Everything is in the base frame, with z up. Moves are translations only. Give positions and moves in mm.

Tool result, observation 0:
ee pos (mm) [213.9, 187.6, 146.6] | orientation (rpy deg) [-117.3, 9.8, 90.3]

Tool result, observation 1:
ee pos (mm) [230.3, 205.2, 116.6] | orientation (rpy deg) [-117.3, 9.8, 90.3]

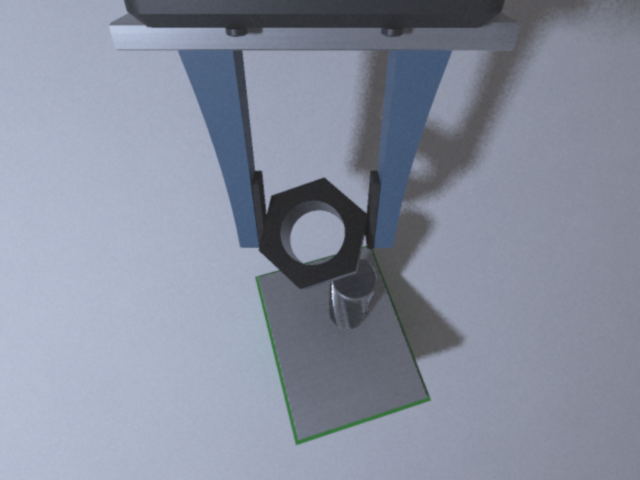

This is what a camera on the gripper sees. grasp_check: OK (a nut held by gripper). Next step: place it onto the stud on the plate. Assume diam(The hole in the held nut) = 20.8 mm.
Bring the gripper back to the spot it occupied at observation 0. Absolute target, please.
[213.9, 187.6, 146.6]

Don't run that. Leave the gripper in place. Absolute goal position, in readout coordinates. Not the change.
[230.3, 205.2, 116.6]

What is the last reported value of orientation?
[-117.3, 9.8, 90.3]
